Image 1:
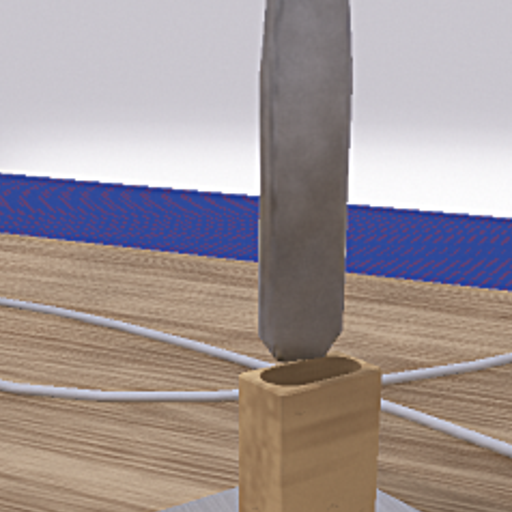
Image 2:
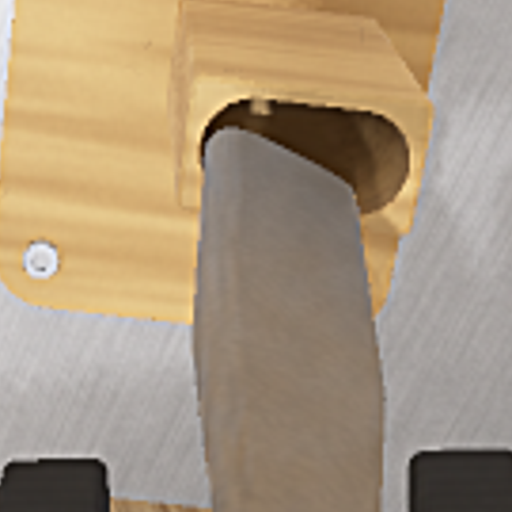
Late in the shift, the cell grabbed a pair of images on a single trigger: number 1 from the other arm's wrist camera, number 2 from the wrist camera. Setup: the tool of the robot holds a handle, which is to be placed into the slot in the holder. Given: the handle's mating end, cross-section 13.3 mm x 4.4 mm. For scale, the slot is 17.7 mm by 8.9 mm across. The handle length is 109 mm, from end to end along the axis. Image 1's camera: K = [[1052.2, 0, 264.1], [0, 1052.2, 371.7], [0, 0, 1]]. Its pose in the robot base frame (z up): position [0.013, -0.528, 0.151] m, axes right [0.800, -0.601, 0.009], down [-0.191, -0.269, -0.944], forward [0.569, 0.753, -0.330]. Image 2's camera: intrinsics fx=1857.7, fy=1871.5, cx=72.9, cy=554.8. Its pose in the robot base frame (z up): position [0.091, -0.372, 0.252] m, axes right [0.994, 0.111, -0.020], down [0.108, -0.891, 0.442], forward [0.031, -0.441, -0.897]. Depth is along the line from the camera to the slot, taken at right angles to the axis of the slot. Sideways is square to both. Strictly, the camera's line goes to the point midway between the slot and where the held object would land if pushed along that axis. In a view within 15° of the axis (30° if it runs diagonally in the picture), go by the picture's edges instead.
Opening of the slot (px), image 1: [311, 370]
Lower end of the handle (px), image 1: [300, 356]
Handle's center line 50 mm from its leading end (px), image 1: [307, 11]
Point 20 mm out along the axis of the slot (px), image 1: [314, 243]
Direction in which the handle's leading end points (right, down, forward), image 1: [-0.01, 0.91, 0.41]
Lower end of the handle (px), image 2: [279, 163]
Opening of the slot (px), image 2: [304, 157]
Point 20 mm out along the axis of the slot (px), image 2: [329, 226]
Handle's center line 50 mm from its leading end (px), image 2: [291, 431]
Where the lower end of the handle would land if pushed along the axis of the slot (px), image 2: [277, 155]
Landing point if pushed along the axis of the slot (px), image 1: [299, 373]

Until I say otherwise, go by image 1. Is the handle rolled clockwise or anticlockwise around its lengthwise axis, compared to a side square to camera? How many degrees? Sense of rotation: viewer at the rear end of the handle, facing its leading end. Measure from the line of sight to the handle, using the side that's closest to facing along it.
Anticlockwise, 20 degrees

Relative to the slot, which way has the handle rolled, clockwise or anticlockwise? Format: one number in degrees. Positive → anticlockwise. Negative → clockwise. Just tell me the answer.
-19

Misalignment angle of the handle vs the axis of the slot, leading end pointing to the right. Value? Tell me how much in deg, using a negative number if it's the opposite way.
0

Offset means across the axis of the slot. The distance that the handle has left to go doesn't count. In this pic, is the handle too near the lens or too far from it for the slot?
Too near

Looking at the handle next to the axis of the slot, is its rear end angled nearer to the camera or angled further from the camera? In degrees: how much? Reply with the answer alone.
Nearer, 5 degrees

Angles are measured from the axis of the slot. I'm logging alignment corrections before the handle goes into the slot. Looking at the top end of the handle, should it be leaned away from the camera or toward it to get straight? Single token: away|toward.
away

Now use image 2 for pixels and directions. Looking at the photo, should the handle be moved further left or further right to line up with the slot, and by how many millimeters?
Further right, 2.1 mm
